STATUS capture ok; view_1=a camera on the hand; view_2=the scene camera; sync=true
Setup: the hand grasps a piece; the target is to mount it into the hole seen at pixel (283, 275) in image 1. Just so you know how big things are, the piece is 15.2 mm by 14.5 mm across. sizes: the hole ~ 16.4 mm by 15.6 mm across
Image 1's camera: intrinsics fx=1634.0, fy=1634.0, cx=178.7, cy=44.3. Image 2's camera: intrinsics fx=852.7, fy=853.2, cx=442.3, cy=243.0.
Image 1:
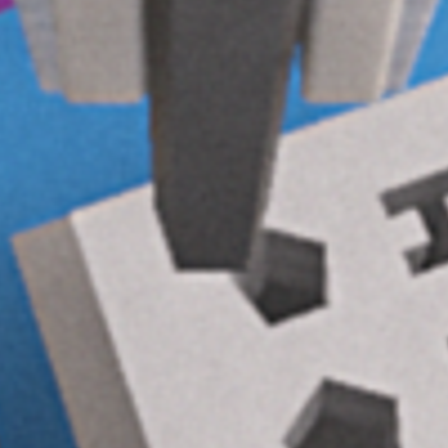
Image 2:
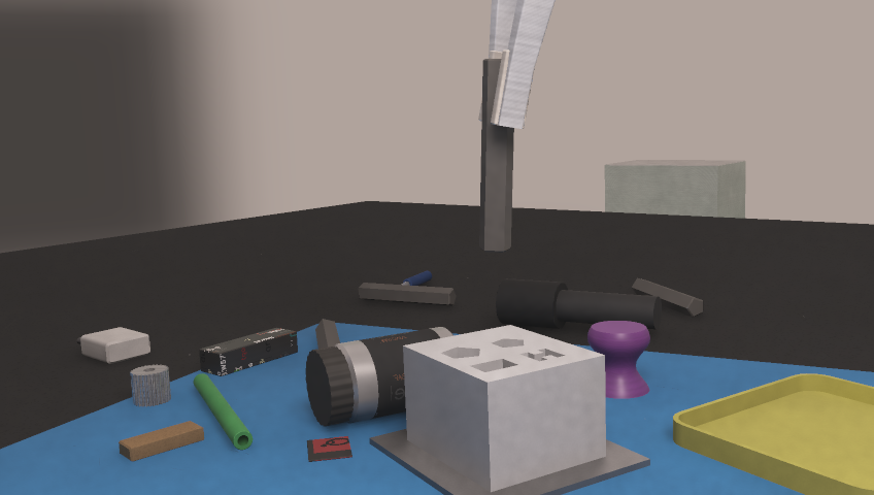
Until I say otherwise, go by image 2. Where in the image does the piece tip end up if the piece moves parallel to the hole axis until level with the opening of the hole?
(497, 338)

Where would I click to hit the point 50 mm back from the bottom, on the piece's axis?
(497, 145)

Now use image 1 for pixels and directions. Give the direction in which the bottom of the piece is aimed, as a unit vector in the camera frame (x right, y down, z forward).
[0.00, 0.39, 0.92]

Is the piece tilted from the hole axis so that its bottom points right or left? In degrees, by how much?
left, 3.7°

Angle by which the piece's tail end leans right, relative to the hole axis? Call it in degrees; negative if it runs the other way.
+3.7

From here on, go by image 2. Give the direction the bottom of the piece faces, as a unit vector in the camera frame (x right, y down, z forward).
[-0.01, 0.98, 0.20]

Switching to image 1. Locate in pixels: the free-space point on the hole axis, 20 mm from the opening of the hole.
(282, 245)

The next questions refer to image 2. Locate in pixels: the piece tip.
(494, 249)

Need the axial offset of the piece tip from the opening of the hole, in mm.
43.8 mm

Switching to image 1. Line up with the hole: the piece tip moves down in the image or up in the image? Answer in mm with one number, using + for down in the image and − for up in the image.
-3.2

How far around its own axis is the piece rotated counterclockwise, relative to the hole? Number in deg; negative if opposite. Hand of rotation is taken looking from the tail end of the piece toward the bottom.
-19.6

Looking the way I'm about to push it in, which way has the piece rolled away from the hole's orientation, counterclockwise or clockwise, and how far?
Clockwise, 19.6°.

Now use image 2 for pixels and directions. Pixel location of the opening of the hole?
(509, 342)

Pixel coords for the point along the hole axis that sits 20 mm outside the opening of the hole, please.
(507, 301)

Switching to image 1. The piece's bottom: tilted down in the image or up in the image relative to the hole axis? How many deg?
down, 2.0°

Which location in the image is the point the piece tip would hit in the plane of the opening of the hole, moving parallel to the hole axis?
(223, 297)

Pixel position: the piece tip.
(210, 227)

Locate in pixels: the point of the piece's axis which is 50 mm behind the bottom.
(219, 88)
